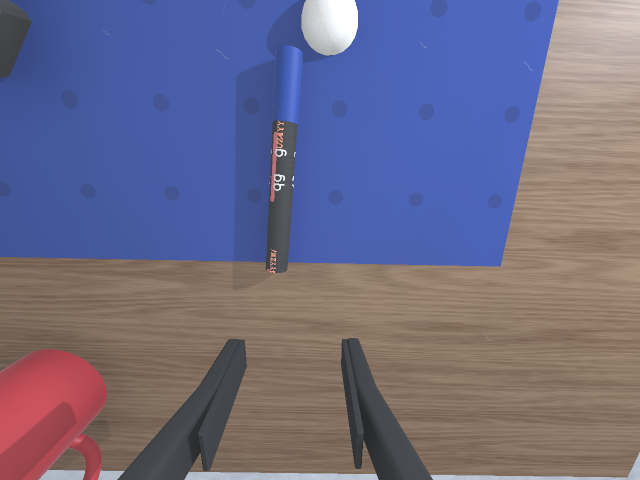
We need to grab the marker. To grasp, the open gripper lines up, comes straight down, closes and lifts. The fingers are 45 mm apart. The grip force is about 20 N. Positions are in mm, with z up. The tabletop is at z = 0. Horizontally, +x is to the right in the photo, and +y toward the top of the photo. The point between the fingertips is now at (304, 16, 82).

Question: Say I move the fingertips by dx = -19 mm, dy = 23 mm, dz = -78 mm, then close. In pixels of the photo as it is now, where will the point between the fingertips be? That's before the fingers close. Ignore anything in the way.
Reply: (276, 255)

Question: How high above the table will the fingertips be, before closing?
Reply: 4 mm

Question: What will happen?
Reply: It's held firmly, and lifts cleanly.

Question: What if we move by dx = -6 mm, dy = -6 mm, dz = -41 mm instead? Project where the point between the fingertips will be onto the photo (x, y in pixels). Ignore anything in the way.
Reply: (289, 316)

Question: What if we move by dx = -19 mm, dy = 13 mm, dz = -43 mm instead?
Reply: (268, 288)

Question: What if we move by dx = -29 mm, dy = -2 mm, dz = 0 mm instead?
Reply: (232, 355)

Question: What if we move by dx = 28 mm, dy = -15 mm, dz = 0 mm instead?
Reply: (352, 377)
